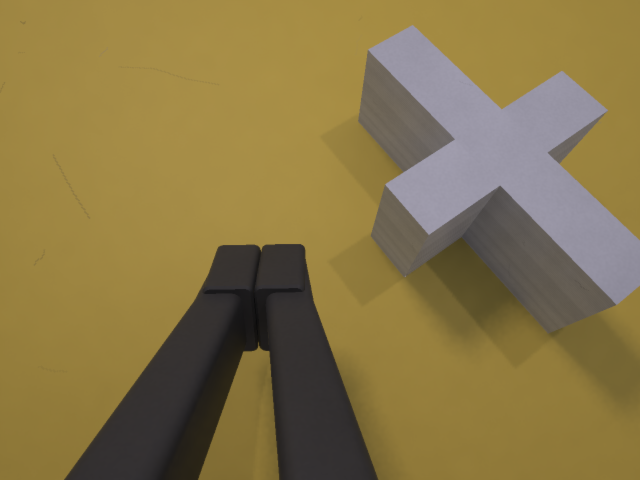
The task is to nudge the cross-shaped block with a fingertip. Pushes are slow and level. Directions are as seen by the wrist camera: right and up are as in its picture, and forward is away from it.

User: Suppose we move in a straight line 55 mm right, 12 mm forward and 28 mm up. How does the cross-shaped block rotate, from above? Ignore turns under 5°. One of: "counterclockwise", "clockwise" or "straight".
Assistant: straight

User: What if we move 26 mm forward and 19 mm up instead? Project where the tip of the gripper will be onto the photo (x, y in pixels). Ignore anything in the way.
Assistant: (274, 204)
